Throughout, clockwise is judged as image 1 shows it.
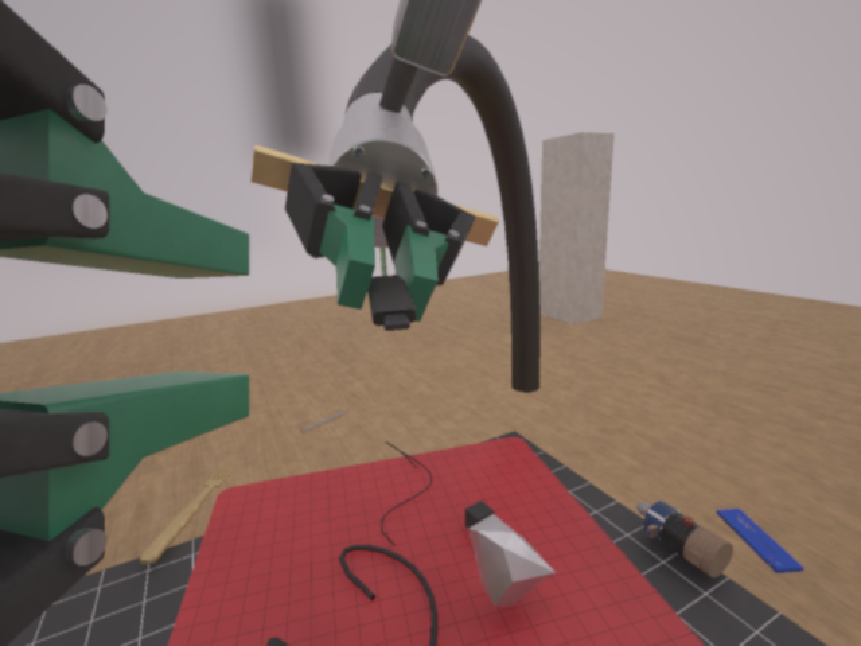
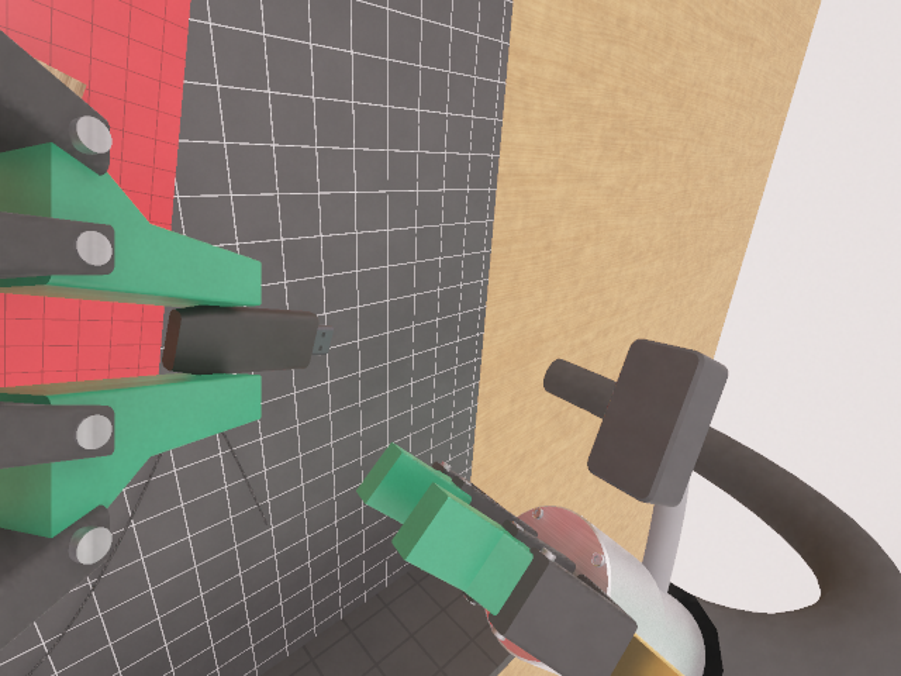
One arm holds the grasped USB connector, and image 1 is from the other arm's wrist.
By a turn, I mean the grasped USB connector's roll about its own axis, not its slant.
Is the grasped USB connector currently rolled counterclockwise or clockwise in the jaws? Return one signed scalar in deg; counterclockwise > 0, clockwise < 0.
19
